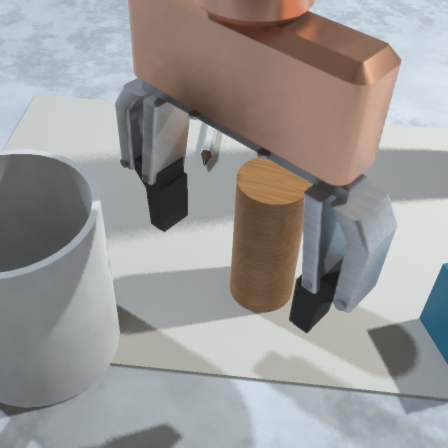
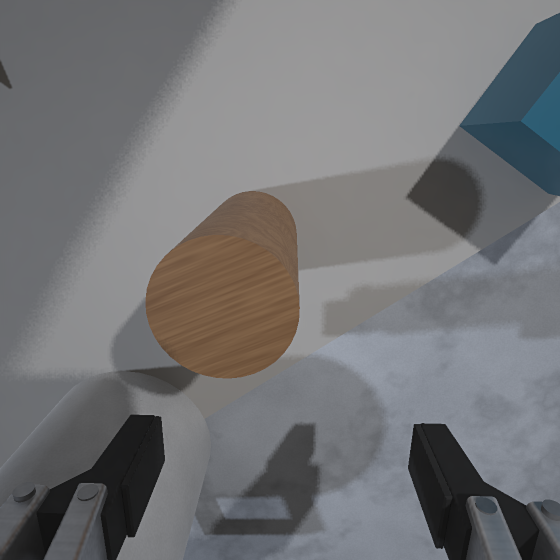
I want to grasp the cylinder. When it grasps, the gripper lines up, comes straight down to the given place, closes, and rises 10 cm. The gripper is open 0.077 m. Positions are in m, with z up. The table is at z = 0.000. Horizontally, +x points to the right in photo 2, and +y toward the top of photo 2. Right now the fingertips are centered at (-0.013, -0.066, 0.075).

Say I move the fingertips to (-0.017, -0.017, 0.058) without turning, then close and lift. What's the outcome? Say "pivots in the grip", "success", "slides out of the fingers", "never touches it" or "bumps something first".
success

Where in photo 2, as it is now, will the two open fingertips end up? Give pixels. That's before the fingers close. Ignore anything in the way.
(155, 274) and (400, 279)

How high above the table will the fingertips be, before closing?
0.058 m

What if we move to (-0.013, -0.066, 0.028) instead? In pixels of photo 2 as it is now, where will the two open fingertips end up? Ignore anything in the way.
(196, 362) and (380, 367)

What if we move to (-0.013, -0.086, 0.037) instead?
(194, 417) and (381, 423)

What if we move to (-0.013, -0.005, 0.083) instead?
(133, 258) and (442, 264)

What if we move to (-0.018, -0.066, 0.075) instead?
(148, 437) and (394, 445)

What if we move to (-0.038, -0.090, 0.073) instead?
(99, 489) and (326, 497)

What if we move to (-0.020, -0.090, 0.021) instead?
(188, 400) and (358, 405)
